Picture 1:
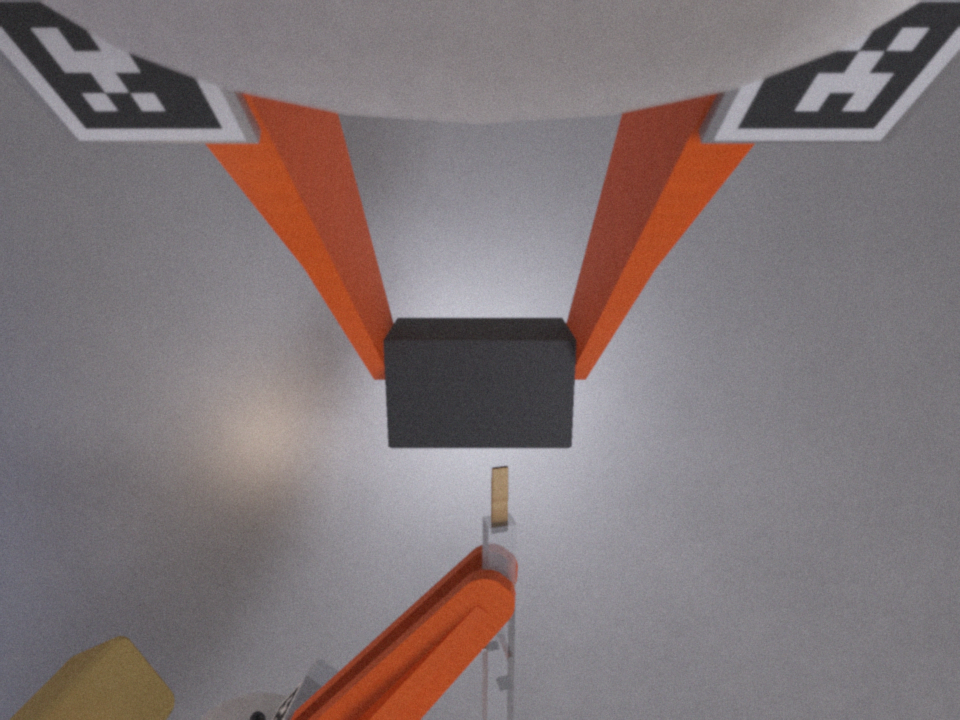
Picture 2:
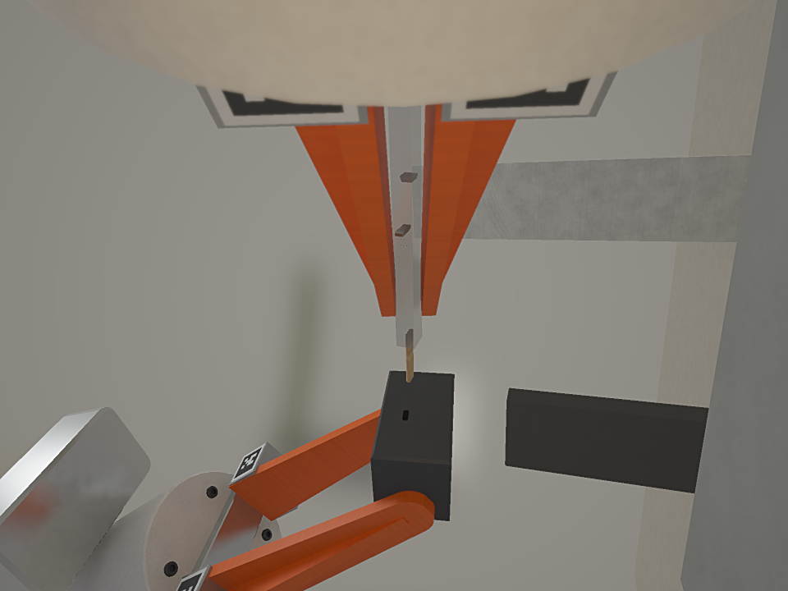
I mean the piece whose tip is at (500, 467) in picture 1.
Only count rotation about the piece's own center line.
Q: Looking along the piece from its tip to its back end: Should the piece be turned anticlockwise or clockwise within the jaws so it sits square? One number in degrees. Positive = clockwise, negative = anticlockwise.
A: 21

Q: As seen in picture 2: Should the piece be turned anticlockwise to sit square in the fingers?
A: yes

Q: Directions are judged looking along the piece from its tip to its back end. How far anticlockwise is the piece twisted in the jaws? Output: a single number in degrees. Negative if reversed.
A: 21
